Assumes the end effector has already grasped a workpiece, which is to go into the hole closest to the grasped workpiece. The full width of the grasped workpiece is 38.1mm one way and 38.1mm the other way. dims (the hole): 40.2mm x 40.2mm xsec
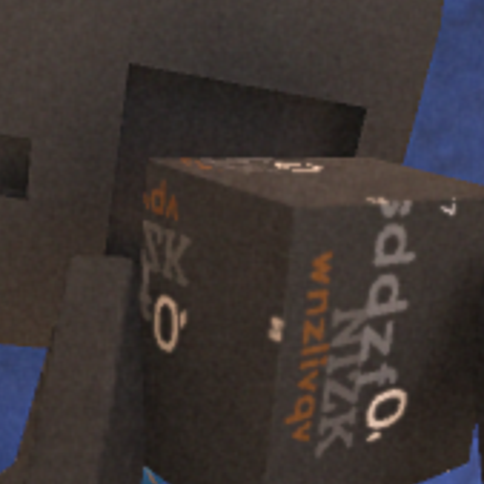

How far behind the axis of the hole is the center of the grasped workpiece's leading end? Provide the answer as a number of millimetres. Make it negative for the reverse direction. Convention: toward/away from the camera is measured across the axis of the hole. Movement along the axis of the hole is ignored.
0.5

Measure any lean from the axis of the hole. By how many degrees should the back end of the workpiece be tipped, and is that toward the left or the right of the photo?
32°, toward the left.

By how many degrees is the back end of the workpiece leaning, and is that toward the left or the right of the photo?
32°, toward the right.

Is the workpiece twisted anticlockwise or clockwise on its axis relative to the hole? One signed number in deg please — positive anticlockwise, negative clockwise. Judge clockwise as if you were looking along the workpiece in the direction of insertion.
2

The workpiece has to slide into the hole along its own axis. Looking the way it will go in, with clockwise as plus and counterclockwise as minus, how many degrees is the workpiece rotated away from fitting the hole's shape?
-2°

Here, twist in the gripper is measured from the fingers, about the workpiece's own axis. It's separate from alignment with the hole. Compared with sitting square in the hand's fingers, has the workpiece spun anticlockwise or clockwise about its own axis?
clockwise

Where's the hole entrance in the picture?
x=231, y=199

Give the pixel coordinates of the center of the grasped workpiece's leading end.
x=257, y=296

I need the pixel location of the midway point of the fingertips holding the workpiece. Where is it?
x=312, y=299

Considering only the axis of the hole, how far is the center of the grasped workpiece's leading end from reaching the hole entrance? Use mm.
36.7 mm

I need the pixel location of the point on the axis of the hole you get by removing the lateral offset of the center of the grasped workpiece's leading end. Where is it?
x=257, y=292

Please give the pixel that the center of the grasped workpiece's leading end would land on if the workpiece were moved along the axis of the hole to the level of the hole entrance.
x=232, y=202
